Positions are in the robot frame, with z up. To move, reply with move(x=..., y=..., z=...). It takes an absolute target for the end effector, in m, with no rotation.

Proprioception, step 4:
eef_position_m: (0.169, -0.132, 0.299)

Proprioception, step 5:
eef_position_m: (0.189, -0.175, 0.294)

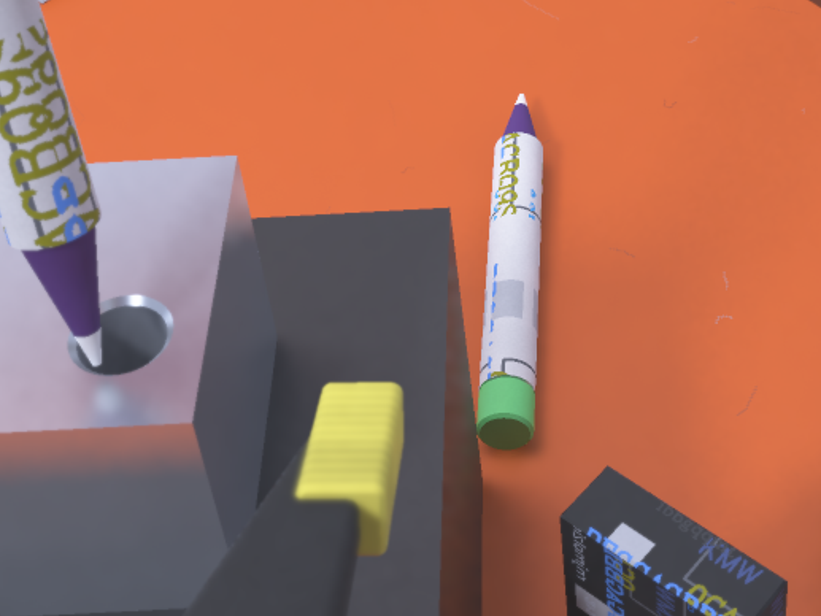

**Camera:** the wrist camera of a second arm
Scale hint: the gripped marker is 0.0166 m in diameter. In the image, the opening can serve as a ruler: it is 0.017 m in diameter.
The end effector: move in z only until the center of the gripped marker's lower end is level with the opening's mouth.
move(x=0.189, y=-0.175, z=0.291)
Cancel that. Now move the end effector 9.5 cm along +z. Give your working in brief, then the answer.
Now at (0.189, -0.175, 0.294)
Move by (0.000, 0.000, 0.095)
x: 0.189 + 0.000 = 0.189
y: -0.175 + 0.000 = -0.175
z: 0.294 + 0.095 = 0.389
Answer: move(x=0.189, y=-0.175, z=0.389)
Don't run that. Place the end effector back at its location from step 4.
move(x=0.169, y=-0.132, z=0.299)
